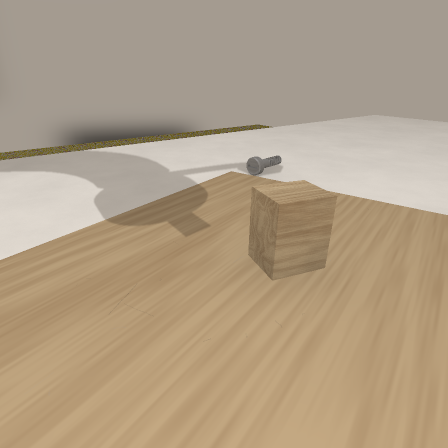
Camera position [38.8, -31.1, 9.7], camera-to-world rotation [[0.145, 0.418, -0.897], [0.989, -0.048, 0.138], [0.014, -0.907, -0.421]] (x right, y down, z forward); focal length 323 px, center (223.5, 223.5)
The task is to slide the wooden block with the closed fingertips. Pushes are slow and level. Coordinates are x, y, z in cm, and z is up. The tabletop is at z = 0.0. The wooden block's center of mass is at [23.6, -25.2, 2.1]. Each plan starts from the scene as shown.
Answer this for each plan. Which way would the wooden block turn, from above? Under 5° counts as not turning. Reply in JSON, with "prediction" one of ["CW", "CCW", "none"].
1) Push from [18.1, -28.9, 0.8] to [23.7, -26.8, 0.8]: {"prediction": "CCW"}
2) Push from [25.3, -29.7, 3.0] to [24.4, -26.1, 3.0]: {"prediction": "CCW"}
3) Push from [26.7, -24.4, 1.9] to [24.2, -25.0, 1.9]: {"prediction": "none"}
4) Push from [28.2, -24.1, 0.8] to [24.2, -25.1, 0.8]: {"prediction": "none"}
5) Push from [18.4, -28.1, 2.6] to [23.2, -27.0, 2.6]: {"prediction": "CCW"}
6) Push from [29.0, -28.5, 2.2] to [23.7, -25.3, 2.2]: {"prediction": "CW"}
